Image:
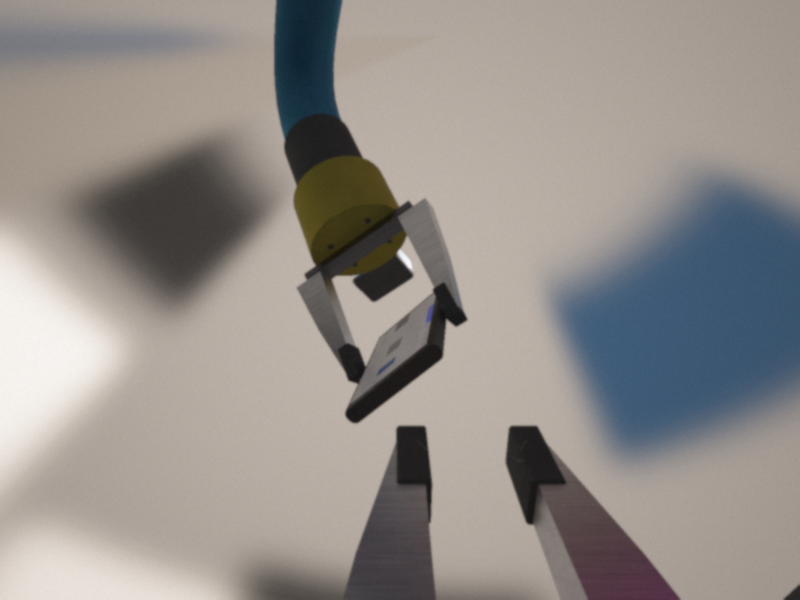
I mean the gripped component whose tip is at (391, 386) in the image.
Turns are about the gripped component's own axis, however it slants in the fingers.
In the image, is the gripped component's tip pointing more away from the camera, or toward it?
Toward

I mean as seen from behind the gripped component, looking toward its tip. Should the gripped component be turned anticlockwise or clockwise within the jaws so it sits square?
Anticlockwise

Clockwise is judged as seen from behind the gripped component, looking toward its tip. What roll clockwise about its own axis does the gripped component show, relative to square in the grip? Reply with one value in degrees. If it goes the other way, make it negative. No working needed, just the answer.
8

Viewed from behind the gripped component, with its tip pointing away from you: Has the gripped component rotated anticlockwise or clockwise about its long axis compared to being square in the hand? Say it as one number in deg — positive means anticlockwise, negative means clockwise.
-8
